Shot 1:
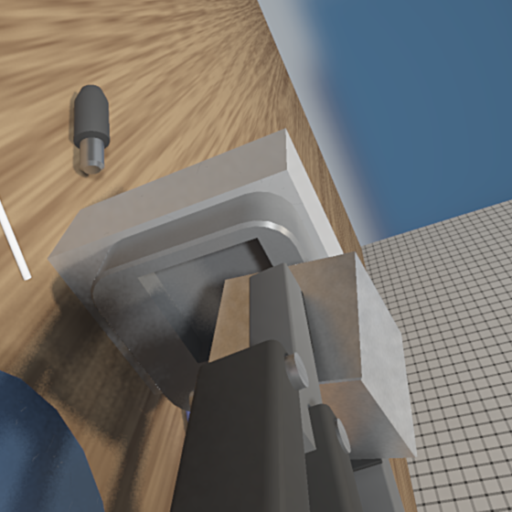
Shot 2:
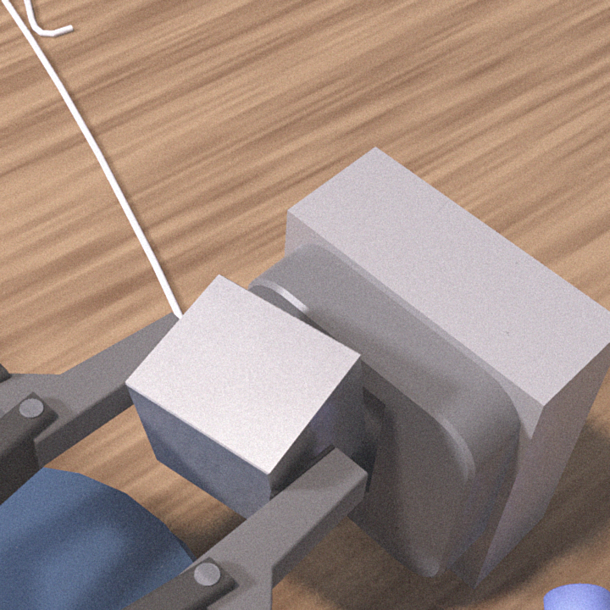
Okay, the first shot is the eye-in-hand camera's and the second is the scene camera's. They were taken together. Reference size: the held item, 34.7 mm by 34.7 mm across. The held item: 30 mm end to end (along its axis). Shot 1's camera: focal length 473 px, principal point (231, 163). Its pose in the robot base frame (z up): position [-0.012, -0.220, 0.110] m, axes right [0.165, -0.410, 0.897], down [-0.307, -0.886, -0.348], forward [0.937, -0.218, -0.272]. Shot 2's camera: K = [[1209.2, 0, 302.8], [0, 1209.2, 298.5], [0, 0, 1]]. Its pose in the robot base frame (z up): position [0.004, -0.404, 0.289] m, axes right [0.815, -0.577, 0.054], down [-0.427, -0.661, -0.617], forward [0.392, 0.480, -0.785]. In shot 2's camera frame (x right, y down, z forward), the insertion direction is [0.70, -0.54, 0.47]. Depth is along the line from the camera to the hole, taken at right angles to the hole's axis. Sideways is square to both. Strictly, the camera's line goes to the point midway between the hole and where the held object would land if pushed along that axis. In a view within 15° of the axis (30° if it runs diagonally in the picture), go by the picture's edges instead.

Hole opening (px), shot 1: (225, 306)
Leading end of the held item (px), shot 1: (314, 305)
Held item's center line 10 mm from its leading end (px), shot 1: (313, 340)
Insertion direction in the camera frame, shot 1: [0.09, -0.46, 0.88]
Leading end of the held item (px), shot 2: (295, 356)
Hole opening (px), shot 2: (315, 400)
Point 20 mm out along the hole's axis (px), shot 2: (253, 451)
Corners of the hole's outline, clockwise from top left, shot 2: (259, 301), (385, 404), (368, 493), (255, 395)
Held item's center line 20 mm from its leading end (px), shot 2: (238, 427)
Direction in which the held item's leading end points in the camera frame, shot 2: [0.58, -0.71, 0.40]
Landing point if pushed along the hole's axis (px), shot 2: (325, 332)
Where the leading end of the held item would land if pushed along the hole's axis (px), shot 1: (312, 282)

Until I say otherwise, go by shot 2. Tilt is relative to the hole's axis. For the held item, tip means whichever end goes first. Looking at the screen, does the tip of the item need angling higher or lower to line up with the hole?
Lower

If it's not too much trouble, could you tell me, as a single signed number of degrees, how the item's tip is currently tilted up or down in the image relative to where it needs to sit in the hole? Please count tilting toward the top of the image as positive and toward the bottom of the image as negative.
+11.5°

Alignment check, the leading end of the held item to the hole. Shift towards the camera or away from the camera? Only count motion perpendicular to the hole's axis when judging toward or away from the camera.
Away

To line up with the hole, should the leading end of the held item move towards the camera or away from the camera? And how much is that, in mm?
25.0 mm away

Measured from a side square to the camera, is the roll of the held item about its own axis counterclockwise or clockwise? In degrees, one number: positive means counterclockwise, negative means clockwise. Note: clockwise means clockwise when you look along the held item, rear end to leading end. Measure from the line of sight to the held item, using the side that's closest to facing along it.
21.9

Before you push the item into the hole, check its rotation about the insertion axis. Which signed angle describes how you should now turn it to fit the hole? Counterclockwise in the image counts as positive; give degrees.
-2.1°

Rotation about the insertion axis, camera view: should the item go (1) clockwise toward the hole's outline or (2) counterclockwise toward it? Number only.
1

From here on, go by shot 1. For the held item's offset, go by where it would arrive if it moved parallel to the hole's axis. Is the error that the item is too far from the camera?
No

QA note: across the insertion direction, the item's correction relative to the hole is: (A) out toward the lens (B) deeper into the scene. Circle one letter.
B

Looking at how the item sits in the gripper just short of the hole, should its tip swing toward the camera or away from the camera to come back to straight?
Its tip should swing 11.6° away from the camera.

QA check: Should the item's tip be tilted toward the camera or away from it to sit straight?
The tip should be tilted 11.6° away from the camera.
